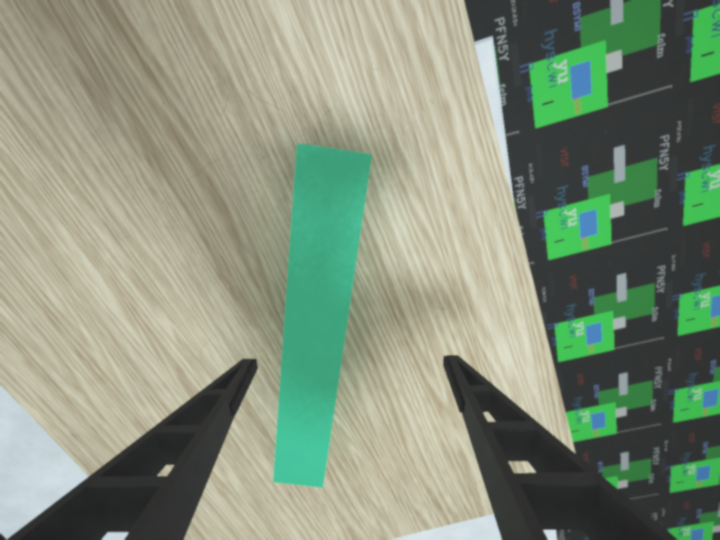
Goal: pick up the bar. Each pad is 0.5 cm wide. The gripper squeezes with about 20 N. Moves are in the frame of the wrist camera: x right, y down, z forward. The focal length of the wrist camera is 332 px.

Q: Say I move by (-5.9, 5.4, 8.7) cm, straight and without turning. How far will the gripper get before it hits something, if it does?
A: All the way
